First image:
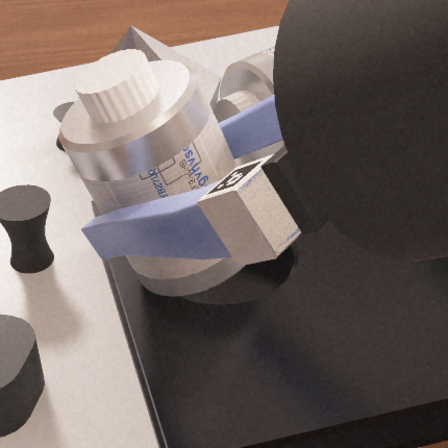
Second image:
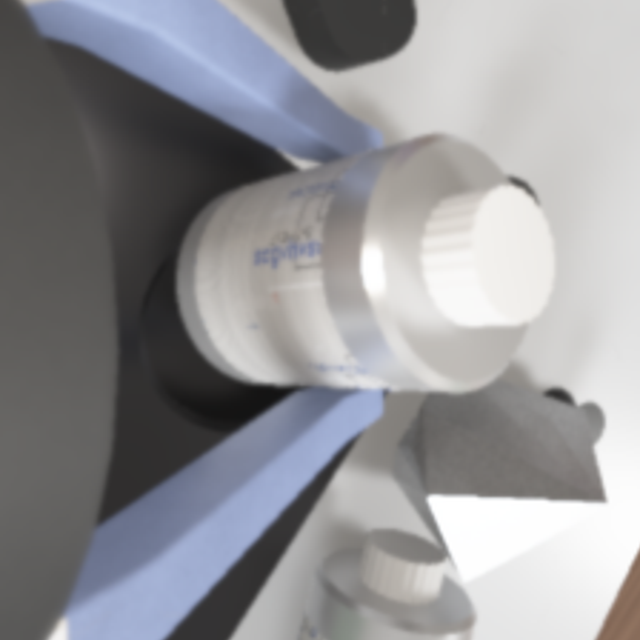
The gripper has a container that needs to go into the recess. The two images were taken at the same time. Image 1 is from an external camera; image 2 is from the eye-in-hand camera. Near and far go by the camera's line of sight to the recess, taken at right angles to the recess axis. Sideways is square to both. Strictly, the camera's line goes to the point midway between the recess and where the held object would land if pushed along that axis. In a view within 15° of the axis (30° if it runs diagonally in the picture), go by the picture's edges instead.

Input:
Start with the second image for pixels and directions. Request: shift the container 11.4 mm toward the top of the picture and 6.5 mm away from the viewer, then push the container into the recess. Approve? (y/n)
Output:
No. That move goes the wrong way. Swing the container's back end 17.6° toward the bottom of the picture and 10.1° toward the viewer, pivoting on its leading end. Shift the container 11.4 mm toward the bottom of the picture and 6.5 mm away from the viewer. Then guide it straight in.

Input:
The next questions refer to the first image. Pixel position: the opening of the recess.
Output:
(221, 252)

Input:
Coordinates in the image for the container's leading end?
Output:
(201, 252)

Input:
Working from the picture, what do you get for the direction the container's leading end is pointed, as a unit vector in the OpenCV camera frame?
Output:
[0.37, 0.70, 0.61]

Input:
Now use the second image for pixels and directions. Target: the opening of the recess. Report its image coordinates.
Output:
(250, 325)

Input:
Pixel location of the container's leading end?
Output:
(260, 283)

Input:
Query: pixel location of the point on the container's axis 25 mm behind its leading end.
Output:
(319, 276)

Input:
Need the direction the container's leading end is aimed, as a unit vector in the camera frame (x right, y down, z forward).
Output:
[-0.67, 0.11, 0.73]

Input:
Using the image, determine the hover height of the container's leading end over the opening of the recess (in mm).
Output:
8.9

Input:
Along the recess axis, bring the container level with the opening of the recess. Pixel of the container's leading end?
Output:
(250, 279)

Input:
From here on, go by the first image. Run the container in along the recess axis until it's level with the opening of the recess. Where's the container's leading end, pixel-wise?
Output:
(202, 269)

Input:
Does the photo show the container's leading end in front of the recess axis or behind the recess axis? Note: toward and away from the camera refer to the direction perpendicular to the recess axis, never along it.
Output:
in front
